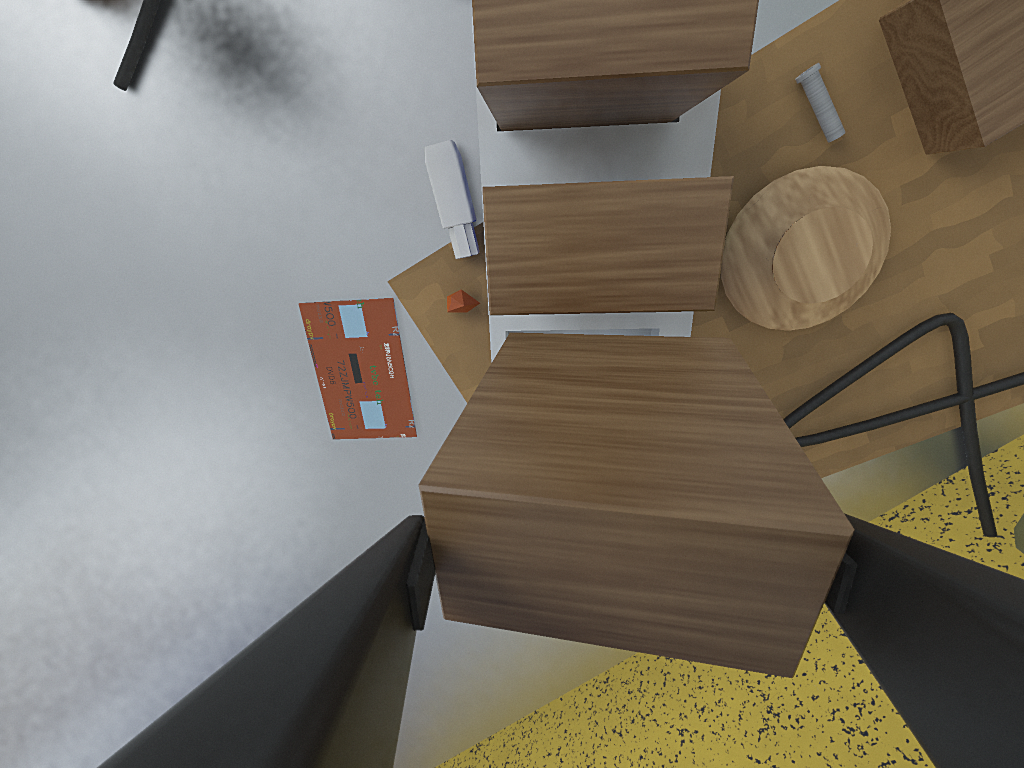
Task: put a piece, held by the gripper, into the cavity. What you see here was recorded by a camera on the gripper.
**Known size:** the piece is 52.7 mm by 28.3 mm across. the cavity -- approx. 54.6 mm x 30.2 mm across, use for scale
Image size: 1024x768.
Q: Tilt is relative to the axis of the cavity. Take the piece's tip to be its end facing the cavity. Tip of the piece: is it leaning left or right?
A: Right.
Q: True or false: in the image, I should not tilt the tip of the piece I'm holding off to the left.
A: False
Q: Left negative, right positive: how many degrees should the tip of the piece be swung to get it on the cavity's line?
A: -9°
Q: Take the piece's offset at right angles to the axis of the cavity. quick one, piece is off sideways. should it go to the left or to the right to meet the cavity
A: to the left
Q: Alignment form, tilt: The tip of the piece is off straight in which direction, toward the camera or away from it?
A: The tip is off straight by 2° toward the camera.
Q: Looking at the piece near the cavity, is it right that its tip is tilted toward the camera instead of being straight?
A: Yes
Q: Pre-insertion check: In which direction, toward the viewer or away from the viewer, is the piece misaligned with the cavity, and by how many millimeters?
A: Toward the viewer, 10.6 mm
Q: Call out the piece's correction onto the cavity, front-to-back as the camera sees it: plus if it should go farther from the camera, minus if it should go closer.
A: +10.6 mm
